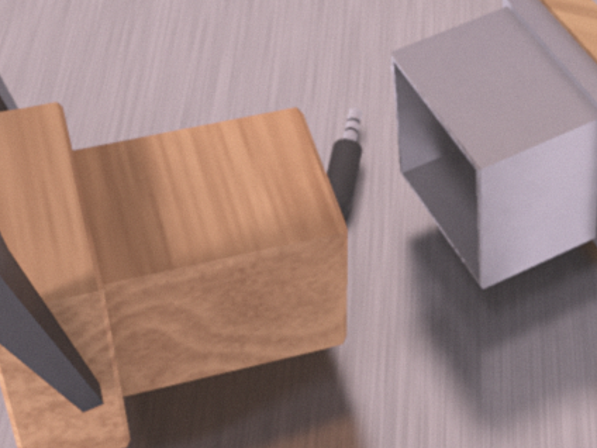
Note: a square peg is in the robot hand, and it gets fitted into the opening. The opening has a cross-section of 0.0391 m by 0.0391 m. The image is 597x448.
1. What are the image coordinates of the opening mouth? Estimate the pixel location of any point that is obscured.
[436, 171]
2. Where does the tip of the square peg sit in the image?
[325, 224]
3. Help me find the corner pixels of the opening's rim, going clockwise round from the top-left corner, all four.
[393, 61], [476, 170], [478, 280], [402, 173]
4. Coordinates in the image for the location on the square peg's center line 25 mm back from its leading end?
[216, 248]
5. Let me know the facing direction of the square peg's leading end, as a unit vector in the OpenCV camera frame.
[0.95, -0.19, 0.26]
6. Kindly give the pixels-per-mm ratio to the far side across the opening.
1.3
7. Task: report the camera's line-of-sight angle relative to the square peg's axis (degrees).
80
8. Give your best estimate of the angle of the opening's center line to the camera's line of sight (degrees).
73
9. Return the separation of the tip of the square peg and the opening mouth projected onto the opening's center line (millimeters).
29.5
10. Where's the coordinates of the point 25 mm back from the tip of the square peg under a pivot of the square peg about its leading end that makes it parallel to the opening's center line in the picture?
[223, 268]
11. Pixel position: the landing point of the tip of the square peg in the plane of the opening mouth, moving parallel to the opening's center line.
[439, 175]
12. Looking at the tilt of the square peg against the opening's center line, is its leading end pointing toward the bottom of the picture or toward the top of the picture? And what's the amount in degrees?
11° down
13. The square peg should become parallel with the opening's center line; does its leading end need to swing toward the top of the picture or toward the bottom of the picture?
Up
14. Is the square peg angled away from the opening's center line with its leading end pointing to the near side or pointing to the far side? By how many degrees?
2° to the near side
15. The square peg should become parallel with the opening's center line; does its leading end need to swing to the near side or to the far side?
Far side
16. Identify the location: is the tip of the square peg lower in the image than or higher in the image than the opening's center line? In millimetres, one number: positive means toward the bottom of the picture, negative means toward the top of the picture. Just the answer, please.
1.2
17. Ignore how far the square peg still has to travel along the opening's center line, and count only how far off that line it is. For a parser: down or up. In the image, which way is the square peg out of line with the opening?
down
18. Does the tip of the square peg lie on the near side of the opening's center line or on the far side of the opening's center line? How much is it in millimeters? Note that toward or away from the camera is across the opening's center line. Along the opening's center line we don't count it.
0.9 mm to the near side
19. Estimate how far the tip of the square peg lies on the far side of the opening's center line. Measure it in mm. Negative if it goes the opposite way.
-0.9
